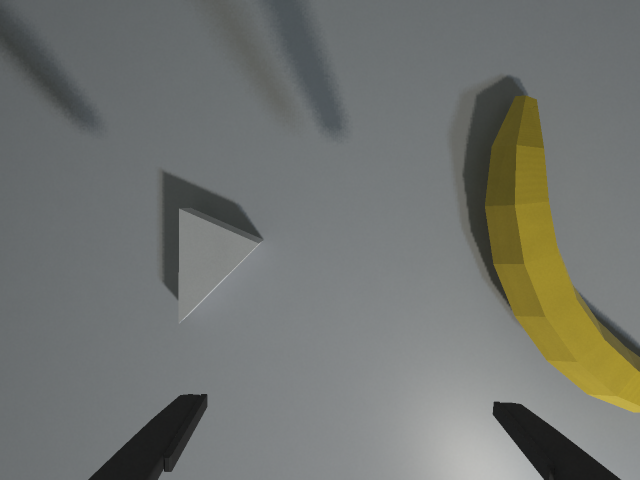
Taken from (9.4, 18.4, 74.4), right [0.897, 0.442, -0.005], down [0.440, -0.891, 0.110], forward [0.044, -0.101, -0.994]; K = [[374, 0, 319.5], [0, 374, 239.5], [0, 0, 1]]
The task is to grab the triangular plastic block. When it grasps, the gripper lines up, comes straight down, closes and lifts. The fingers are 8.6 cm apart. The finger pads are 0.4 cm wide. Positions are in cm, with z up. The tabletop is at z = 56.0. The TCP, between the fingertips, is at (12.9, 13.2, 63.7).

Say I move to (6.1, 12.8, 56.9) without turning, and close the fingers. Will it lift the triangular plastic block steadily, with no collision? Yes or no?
Yes

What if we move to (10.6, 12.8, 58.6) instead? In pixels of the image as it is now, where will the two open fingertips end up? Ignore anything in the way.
(191, 322) and (388, 327)

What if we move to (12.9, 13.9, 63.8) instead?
(215, 384) and (504, 391)

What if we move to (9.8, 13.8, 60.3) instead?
(167, 307) and (389, 313)

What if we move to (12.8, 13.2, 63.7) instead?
(205, 398) and (490, 406)

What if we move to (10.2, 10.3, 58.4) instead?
(162, 368) and (354, 372)

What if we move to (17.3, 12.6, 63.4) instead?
(330, 470) and (601, 477)

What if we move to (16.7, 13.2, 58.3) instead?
(322, 372) and (513, 377)
